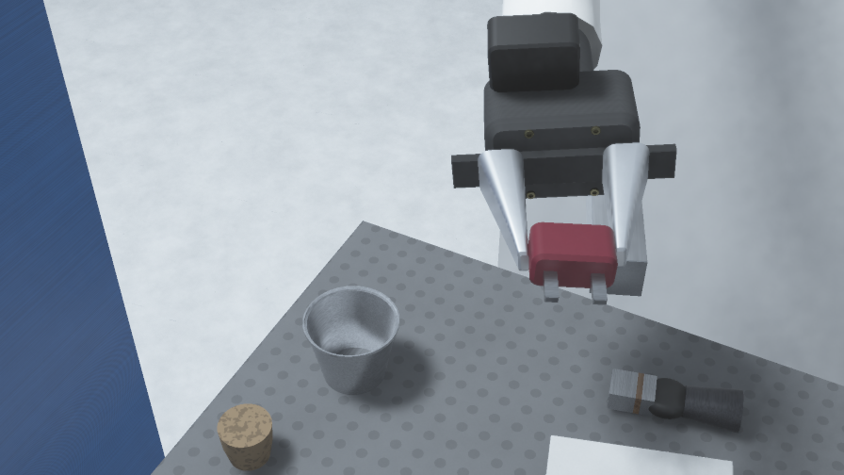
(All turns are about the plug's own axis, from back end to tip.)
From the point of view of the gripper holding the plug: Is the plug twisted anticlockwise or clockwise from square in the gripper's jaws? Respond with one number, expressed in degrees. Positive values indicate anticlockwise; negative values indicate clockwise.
6.9
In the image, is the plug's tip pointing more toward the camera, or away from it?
toward
